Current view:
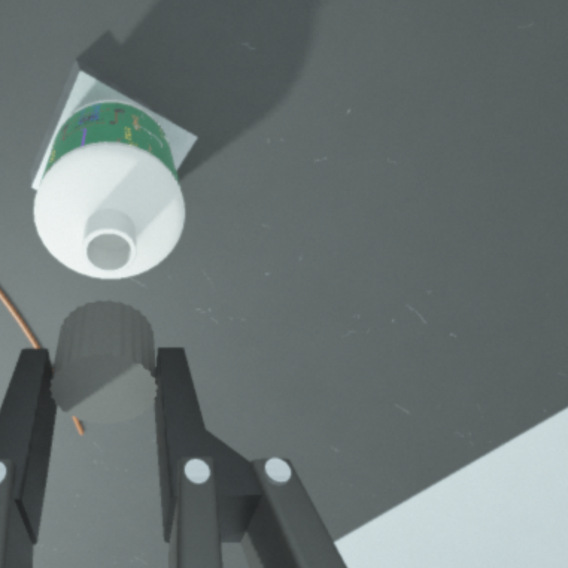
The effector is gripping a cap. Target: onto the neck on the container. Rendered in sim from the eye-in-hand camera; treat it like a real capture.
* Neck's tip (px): (109, 252)
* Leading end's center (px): (106, 336)
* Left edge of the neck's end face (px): (82, 251)
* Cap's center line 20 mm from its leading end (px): (104, 390)
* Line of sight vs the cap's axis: 44 deg

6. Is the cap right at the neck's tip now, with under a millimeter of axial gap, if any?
No
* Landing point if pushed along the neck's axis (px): (109, 254)
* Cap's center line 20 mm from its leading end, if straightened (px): (105, 392)

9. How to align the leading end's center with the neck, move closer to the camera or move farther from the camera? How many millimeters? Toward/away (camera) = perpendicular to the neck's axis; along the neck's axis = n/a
Closer, 1 mm

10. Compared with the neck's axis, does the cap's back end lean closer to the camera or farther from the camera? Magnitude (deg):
Closer, 2 deg
